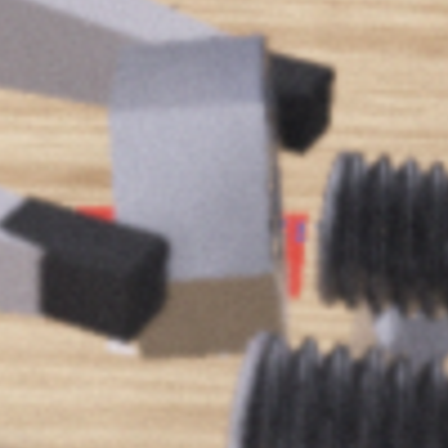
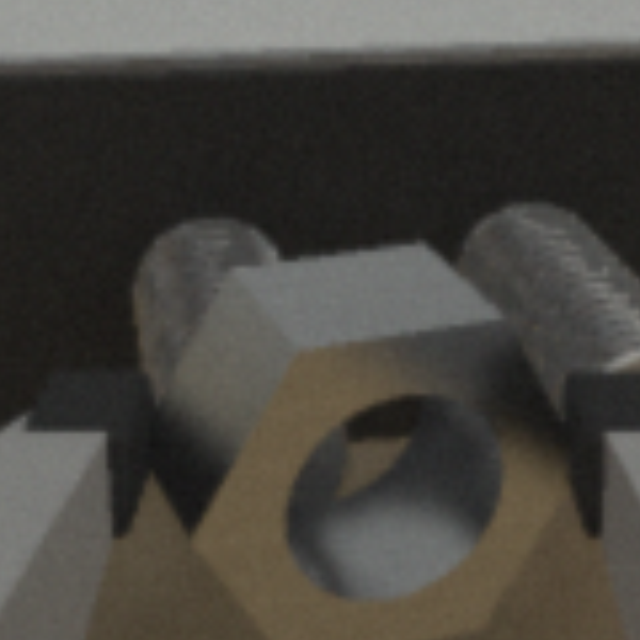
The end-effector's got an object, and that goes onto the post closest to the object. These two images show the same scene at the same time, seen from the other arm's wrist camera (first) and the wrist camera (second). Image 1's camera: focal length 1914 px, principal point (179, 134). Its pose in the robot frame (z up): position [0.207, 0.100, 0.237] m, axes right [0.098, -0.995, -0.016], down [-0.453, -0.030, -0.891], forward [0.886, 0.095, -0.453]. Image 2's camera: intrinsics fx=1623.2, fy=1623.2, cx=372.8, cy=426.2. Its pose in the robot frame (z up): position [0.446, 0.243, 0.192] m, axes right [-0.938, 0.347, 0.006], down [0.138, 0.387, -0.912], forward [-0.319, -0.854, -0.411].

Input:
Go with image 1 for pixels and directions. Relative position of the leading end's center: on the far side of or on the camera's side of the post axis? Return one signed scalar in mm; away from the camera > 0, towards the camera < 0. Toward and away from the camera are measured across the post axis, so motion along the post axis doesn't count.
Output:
-9.1
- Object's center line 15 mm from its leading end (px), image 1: (148, 200)
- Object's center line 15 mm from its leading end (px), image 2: (387, 489)
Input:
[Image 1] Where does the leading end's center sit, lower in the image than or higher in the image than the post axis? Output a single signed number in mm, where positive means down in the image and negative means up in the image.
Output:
-3.4
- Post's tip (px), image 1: (331, 228)
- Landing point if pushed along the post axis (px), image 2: (316, 389)
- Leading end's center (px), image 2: (324, 411)
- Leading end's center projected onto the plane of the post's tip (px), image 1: (321, 197)
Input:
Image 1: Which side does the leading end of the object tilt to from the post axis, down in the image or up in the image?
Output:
Up
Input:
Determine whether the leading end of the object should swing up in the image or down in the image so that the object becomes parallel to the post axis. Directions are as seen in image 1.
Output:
Down
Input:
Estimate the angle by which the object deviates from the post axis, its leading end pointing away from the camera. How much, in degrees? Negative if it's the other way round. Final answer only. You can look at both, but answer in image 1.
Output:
+9
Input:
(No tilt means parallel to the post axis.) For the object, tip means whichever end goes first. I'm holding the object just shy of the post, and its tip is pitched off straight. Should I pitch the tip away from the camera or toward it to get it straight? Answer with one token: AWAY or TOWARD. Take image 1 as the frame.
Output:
TOWARD
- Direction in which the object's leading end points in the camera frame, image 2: [-0.39, -0.46, 0.80]
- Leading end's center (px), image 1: (276, 191)
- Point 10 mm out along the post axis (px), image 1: (250, 217)
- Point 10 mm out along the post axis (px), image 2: (266, 509)
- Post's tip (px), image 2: (255, 463)
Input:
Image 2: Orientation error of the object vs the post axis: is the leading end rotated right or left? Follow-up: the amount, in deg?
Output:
Left, 11°
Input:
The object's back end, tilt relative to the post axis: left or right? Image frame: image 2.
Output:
Right
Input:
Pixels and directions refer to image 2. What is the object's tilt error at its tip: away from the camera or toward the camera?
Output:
The tip is off by 9° toward the camera.
